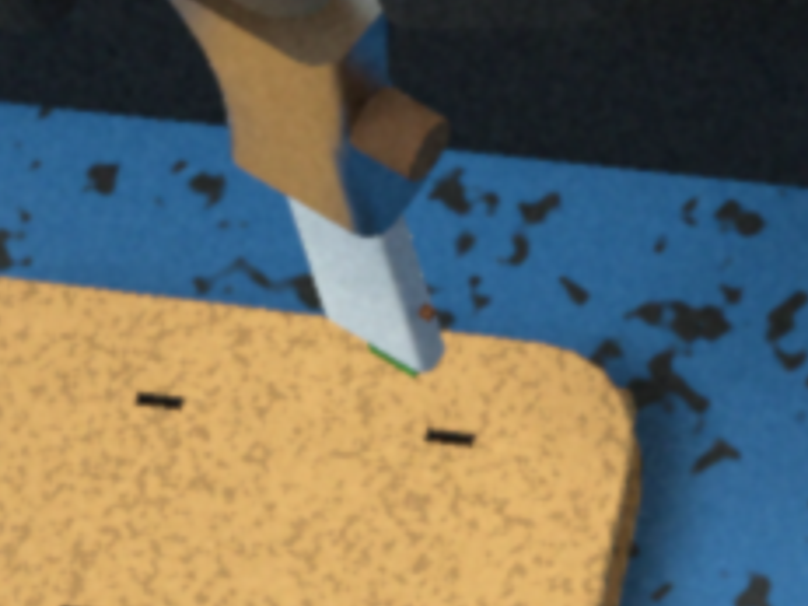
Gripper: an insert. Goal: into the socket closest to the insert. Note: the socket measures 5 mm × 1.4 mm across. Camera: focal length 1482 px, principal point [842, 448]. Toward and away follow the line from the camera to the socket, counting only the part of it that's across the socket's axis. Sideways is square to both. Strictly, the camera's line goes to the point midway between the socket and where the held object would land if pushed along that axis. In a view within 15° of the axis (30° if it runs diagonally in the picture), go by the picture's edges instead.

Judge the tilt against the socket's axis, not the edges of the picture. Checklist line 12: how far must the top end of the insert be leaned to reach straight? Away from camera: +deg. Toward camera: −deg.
11°
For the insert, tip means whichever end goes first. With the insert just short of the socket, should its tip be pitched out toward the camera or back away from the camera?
Out toward the camera
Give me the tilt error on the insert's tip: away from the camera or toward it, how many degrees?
Away from the camera, 11°
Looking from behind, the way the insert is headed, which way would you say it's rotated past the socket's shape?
Clockwise.
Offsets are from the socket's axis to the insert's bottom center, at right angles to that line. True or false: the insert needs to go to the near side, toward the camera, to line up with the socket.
False
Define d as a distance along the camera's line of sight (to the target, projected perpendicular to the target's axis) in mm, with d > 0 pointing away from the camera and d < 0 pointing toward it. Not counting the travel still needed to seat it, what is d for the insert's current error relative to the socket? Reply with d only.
-4.0
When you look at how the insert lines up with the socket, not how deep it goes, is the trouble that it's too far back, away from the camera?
No
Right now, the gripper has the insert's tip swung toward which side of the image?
Left
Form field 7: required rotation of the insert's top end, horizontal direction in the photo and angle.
Left, 5°
